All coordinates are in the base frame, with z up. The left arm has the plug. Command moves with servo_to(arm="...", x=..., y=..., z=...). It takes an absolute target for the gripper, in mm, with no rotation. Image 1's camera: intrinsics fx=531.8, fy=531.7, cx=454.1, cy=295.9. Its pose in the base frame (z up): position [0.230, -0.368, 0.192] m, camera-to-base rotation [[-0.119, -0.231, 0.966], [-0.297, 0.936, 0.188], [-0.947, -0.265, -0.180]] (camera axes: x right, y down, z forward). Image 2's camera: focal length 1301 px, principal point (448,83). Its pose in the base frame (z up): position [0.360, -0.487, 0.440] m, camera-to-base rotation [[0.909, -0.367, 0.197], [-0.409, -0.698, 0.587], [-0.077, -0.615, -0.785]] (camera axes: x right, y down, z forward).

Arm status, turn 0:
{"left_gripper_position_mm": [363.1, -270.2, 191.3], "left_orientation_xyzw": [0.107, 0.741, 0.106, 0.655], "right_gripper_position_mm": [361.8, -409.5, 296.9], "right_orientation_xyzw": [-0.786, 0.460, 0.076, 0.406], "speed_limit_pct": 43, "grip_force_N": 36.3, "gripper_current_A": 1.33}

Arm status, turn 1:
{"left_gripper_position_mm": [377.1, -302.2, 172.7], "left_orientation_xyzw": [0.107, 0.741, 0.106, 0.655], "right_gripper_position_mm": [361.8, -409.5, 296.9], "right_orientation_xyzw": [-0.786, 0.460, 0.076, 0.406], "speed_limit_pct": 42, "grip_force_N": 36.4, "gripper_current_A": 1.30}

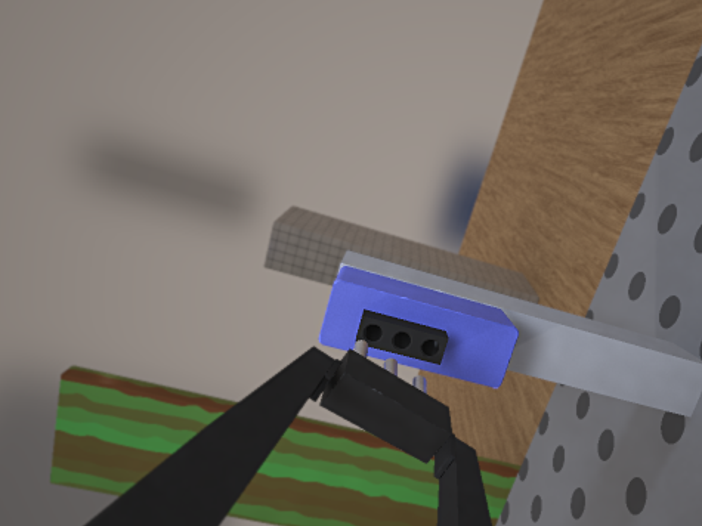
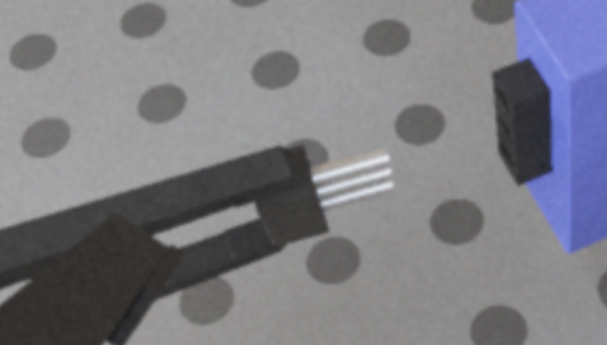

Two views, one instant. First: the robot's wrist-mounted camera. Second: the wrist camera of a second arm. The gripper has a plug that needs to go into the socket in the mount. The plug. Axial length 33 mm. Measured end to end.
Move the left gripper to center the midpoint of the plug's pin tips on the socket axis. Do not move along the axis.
servo_to(arm="left", x=377.1, y=-301.3, z=167.6)

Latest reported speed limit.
42%

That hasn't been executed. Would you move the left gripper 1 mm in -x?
servo_to(arm="left", x=376.1, y=-302.2, z=172.7)
